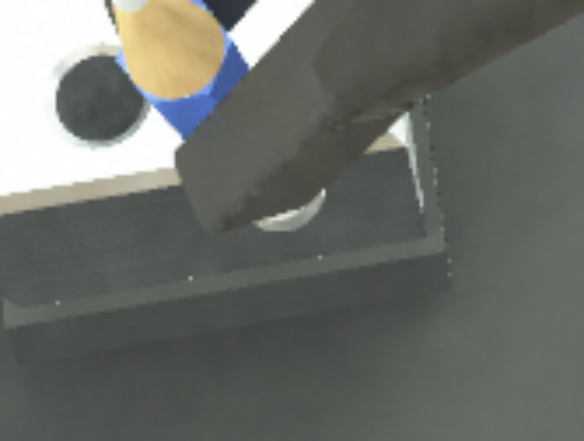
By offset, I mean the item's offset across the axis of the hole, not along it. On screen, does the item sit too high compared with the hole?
No
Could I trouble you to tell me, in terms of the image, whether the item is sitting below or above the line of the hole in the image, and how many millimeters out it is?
Below, 13.4 mm
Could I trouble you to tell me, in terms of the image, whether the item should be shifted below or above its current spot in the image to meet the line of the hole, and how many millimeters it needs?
Above, 13.4 mm
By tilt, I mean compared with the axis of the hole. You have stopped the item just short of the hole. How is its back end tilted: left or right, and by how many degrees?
Left, 2°
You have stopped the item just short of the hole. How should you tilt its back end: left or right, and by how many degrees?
Right, 2°
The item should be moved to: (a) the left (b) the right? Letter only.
a
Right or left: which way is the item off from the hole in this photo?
It's off to the right.
